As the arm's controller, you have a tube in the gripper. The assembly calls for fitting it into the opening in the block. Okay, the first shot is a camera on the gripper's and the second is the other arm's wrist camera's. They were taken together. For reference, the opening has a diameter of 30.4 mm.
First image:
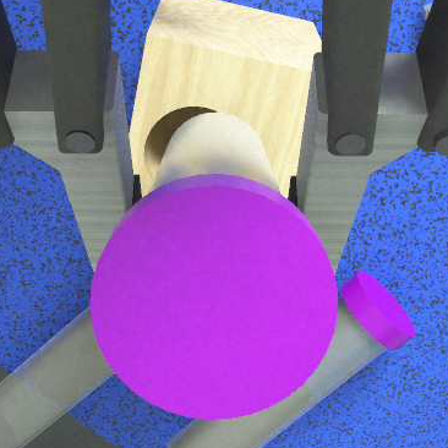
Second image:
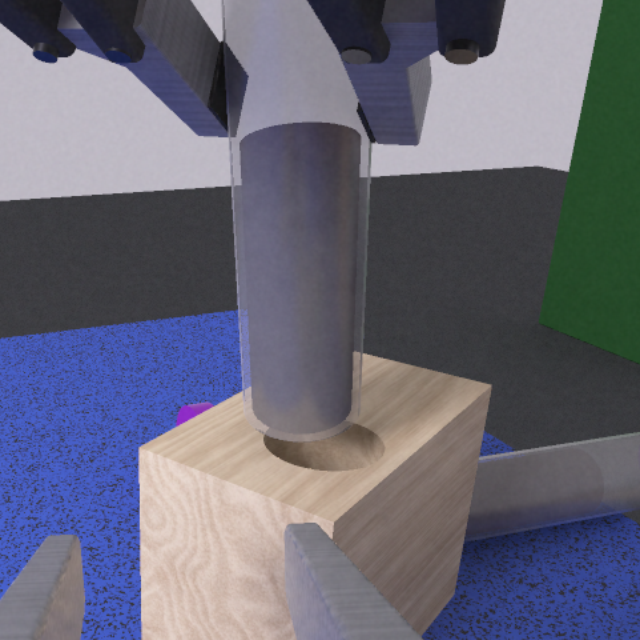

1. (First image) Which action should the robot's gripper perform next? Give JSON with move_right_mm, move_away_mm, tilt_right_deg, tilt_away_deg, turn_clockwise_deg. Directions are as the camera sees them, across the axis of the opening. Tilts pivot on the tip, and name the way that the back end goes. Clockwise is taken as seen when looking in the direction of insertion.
{"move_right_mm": -6.0, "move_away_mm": 1.4, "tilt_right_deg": 0, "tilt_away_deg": 11, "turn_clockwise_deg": 0}
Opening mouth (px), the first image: [195, 156]
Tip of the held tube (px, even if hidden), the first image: [215, 163]
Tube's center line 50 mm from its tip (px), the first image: [214, 199]
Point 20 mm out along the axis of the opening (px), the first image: [192, 182]
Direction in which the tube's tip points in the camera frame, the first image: [0.01, -0.30, 0.95]
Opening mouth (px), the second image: [323, 442]
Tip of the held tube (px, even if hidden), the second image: [301, 410]
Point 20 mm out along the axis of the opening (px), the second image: [330, 368]
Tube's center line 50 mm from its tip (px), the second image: [300, 221]
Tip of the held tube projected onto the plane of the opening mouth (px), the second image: [299, 438]
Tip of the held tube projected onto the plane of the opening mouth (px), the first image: [215, 153]
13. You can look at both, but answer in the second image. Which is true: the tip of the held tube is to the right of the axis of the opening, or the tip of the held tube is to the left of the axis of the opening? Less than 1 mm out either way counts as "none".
Left
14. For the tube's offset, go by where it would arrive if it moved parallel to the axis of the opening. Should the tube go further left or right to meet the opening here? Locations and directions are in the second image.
right
